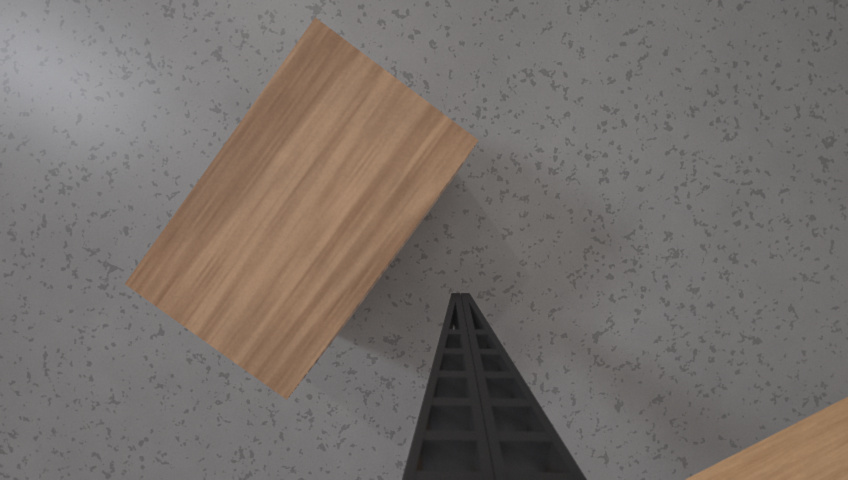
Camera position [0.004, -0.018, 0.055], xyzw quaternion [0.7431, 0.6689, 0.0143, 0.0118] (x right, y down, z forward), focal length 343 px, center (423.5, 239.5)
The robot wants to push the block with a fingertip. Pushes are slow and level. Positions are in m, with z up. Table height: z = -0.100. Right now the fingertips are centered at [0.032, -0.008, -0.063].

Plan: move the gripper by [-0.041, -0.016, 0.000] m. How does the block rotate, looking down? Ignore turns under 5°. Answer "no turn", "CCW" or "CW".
CCW

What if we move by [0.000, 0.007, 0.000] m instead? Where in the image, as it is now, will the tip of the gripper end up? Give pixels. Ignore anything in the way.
[478, 302]

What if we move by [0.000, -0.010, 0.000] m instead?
[430, 307]

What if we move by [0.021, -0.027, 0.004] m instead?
[388, 375]
